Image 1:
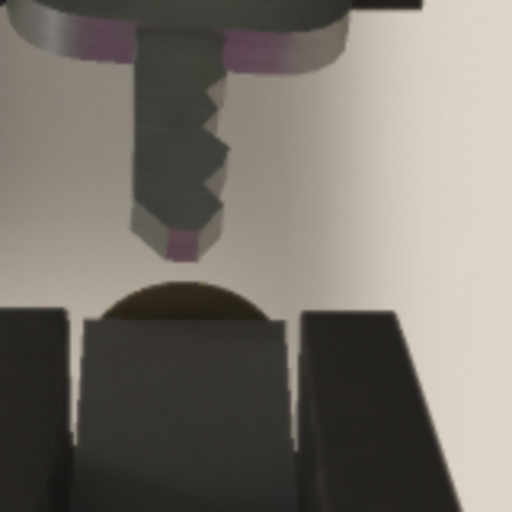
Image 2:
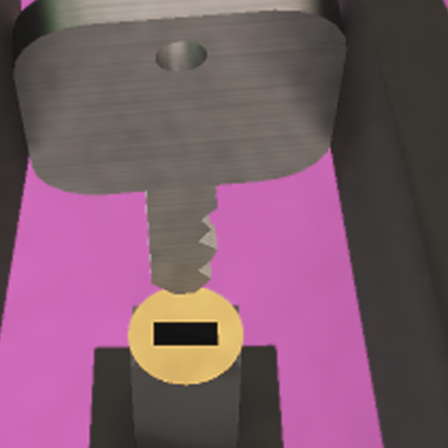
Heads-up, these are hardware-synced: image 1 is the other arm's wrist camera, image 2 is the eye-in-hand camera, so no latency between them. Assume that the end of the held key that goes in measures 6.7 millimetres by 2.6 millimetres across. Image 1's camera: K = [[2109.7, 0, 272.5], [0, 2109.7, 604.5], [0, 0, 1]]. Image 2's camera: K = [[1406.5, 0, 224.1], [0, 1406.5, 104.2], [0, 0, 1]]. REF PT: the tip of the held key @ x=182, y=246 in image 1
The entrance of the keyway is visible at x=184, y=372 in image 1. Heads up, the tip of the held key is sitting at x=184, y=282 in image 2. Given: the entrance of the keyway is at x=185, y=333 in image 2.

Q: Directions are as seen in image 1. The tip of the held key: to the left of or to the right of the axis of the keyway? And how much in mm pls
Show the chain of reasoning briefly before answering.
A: Leading end at x=182, y=246, keyway at x=184, y=372
Gap along the axis ≈ 12.5 mm
Pushed straight in, it lands at x=182, y=349
Its miss has a component of 2.5 px left
Scale that way ≈ 16.47 px/mm
Offset = 2.5 / 16.47 = 0.2 mm
=> 0.2 mm left
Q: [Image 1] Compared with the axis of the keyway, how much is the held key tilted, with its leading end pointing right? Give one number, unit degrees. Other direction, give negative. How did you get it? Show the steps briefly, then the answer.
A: Leading end at x=182, y=246
20 mm back along its center line: x=181, y=71
If it were straight, that would be at x=183, y=108
The difference has a component of 2.1 px left
At about 13.9 px/mm, that's 2.1 / 13.9 = 0.2 mm
Its rear end leans asin(0.2 / 20) = 1° that way, so its leading end points right
=> 1
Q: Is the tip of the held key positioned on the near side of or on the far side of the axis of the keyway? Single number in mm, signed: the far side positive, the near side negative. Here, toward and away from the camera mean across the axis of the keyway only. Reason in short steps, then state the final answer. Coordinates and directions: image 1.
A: Image 1: leading end at x=182, y=246, keyway at x=184, y=372
Image 2: leading end at x=184, y=282, keyway at x=185, y=333
Let g be the gap along the axis, d the offset away from image 1's camera, and s the offset to the right in image 1
s ≈ -0.2 mm
In image 1 it looks 8.2 mm out along the axis: 0.54 g - 0.84 d = 8.2
In image 2 it looks 5.3 mm out along the axis: 0.53 g + 0.85 d + 0.01 s = 5.3
Solving: g = 12.6 mm, d = -1.6 mm
=> -1.6
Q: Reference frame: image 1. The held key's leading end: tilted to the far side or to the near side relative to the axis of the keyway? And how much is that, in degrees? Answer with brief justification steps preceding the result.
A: Leading end at x=182, y=246
20 mm back along its center line: x=181, y=71
If it were straight, that would be at x=183, y=108
The difference has a component of 38.7 px to the near side
At about 12.91 px/mm, that's 38.7 / 12.91 = 3.0 mm
Its rear end leans asin(3.0 / 20) = 9° that way, so its leading end points to the far side
=> 9° to the far side
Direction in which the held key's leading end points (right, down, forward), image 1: [0.03, 0.74, -0.67]
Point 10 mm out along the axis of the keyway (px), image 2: x=185, y=282
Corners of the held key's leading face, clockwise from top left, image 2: x=173, y=271, x=192, y=269, x=195, y=292, x=175, y=294
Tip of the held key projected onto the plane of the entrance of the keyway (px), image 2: x=184, y=346
